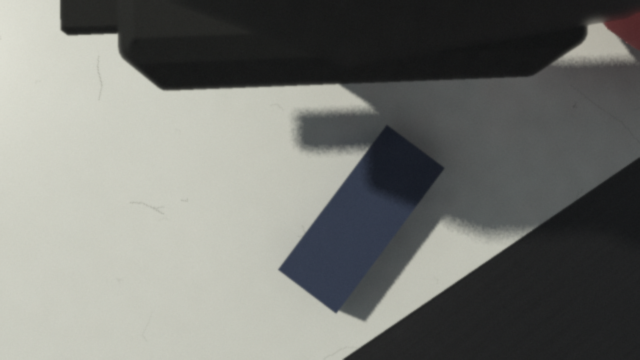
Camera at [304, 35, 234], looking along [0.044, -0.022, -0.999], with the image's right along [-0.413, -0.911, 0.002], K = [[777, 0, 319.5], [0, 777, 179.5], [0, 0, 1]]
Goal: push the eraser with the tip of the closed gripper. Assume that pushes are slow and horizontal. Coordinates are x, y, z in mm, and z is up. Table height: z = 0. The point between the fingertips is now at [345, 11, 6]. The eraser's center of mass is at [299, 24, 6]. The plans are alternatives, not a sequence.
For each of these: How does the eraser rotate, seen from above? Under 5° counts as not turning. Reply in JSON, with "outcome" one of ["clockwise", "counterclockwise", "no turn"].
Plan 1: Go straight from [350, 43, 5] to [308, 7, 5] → {"outcome": "clockwise"}
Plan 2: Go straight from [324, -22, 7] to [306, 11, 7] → {"outcome": "no turn"}
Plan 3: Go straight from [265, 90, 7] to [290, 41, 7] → {"outcome": "no turn"}
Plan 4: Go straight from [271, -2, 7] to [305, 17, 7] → {"outcome": "counterclockwise"}
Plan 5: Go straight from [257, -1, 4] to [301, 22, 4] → {"outcome": "counterclockwise"}
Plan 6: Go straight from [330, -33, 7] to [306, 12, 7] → {"outcome": "no turn"}
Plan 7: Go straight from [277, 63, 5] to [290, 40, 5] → {"outcome": "no turn"}
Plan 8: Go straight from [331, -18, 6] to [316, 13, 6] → {"outcome": "counterclockwise"}
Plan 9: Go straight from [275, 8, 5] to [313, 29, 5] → {"outcome": "counterclockwise"}
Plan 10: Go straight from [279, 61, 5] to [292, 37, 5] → {"outcome": "no turn"}
